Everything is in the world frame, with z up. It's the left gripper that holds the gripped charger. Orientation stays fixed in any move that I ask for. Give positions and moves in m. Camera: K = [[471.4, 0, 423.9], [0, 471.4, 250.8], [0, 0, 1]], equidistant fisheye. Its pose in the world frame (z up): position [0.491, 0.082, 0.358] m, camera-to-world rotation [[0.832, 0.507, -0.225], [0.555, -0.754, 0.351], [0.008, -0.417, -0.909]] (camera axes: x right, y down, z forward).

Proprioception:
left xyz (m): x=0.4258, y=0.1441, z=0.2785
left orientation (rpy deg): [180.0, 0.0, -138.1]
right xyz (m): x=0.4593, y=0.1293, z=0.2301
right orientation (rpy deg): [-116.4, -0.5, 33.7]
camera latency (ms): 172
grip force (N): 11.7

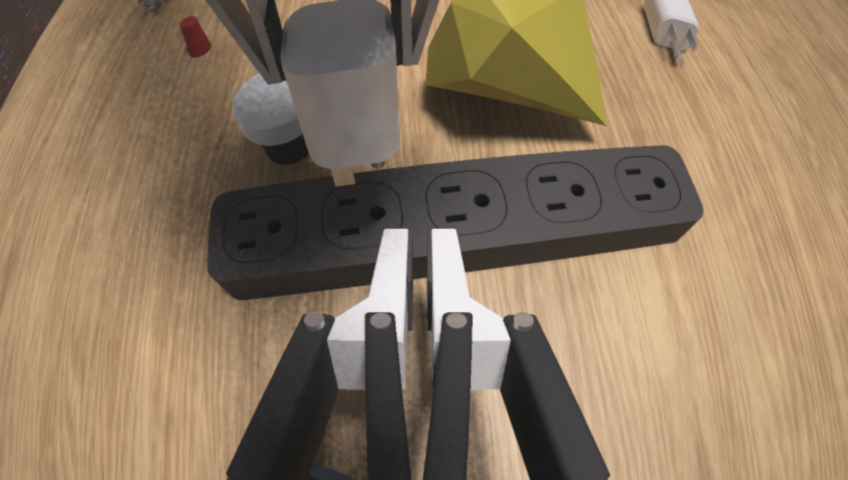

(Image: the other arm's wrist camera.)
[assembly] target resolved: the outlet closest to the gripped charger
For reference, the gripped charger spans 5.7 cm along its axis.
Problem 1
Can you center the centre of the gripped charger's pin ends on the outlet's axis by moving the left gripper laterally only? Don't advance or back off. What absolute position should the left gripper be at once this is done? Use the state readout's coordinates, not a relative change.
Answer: x=0.4256, y=0.1404, z=0.2785
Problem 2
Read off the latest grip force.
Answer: 11.7 N
